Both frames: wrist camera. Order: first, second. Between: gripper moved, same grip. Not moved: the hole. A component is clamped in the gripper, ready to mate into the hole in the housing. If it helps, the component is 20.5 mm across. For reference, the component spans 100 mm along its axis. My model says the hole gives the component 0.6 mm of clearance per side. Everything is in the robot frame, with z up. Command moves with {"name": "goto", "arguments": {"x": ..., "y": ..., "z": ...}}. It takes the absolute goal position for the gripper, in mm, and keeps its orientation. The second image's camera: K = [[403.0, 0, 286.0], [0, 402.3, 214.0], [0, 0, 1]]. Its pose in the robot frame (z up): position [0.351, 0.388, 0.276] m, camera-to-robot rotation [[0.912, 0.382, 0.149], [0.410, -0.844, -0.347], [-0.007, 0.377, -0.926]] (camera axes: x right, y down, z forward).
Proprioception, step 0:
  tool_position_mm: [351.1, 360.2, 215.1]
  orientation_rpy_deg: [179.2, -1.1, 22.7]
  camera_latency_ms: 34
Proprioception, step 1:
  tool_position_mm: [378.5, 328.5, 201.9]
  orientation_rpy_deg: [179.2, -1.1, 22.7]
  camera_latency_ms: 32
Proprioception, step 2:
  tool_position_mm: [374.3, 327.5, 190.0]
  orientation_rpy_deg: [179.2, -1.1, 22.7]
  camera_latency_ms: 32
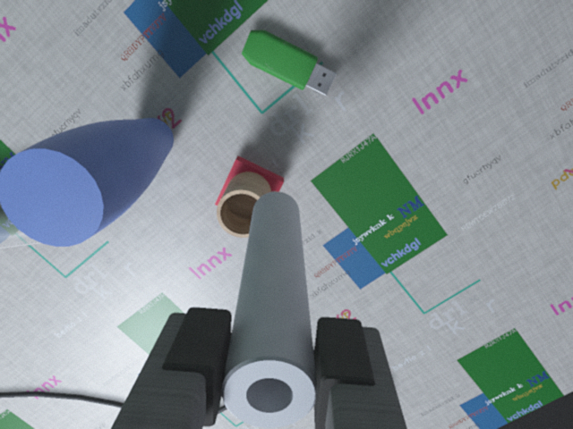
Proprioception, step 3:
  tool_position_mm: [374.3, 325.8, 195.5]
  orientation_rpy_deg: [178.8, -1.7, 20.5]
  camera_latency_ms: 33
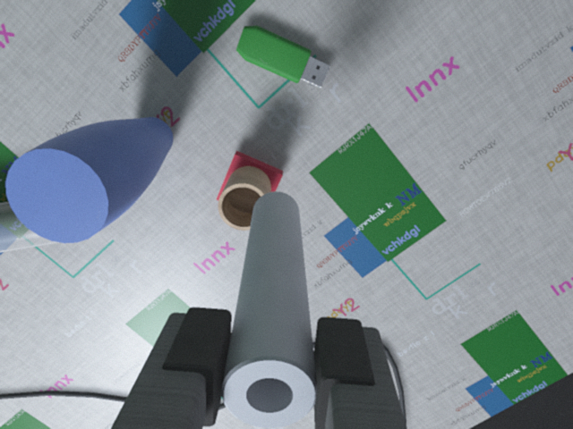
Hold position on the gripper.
{"name": "goto", "arguments": {"x": 374.3, "y": 325.8, "z": 195.5}}
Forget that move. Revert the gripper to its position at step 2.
{"name": "goto", "arguments": {"x": 374.3, "y": 327.5, "z": 190.0}}
